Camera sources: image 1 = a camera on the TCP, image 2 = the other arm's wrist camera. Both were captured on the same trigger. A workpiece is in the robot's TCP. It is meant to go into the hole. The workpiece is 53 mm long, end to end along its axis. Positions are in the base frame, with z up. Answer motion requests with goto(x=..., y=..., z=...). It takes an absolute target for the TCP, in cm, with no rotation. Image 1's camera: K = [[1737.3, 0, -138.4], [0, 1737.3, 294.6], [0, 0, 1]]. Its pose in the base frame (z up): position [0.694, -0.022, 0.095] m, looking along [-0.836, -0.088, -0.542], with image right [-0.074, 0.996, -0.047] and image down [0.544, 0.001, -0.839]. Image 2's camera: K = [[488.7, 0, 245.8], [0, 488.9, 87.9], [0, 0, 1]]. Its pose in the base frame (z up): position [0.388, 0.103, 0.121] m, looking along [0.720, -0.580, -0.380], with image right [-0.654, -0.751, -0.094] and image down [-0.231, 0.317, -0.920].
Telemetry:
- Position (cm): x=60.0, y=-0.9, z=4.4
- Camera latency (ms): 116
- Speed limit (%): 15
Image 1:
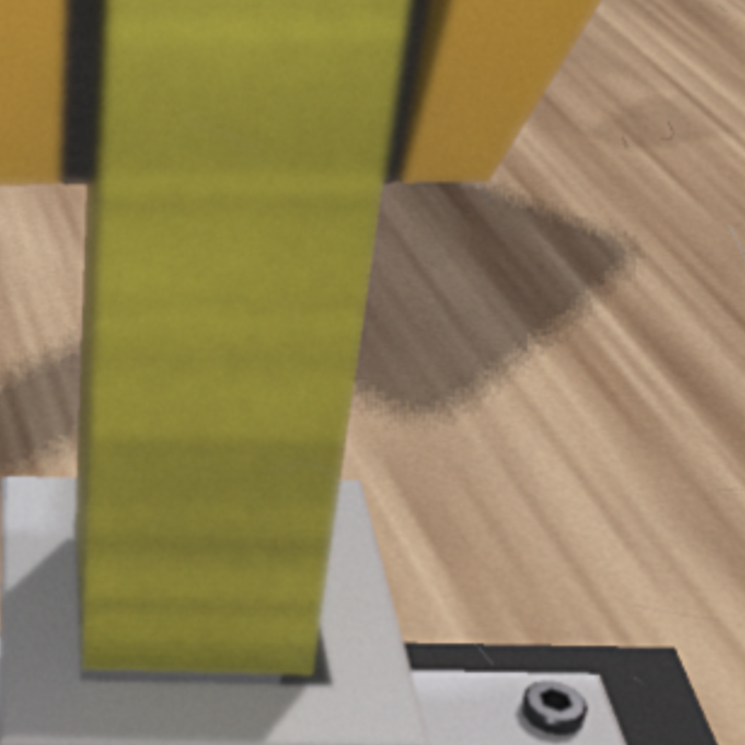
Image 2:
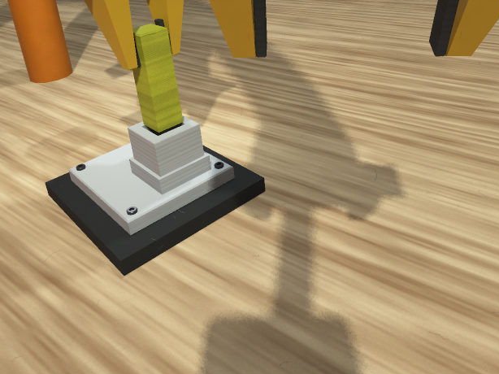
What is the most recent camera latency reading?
116 ms
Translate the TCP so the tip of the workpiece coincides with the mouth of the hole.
goto(x=59.9, y=-0.8, z=4.4)
